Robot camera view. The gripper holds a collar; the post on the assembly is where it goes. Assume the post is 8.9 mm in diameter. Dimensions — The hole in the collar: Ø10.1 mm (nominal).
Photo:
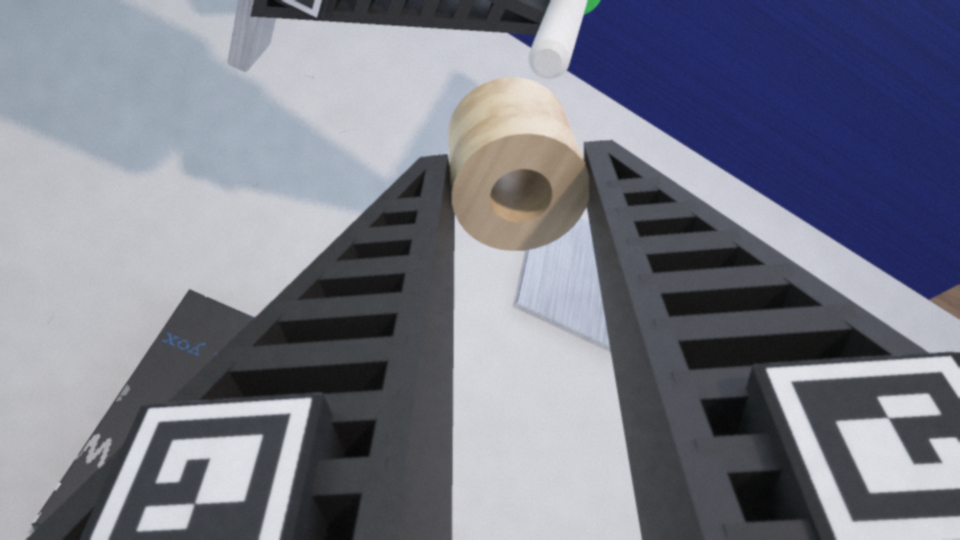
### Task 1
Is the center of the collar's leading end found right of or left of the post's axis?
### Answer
Left

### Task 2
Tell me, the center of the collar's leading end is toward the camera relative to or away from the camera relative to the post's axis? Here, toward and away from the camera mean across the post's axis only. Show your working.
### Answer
Leading end at (507, 134), post at (547, 62)
Gap along the axis ≈ 28.0 mm
Pushed straight on, it lands at (532, 69)
Its miss has a component of 12.3 px away from the camera
Scale that way ≈ 4.43 px/mm
Offset = 12.3 / 4.43 = 2.8 mm
So: Away

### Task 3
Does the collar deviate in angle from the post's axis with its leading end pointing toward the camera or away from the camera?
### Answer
Away

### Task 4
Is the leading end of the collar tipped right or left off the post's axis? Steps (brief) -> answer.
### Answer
Leading end at (507, 134)
20 mm back along its center line: (520, 193)
If it were straight, that would be at (484, 195)
The difference has a component of 33.2 px right
At about 6.2 px/mm, that's 33.2 / 6.2 = 5.4 mm
Its back end leans asin(5.4 / 20) = 16° that way, so its leading end points left
So: Left

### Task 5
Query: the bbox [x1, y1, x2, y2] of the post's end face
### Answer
[533, 48, 561, 75]

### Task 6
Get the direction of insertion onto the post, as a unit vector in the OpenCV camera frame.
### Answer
[0.22, -0.65, 0.73]

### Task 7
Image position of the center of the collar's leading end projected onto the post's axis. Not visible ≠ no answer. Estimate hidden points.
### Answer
(525, 126)
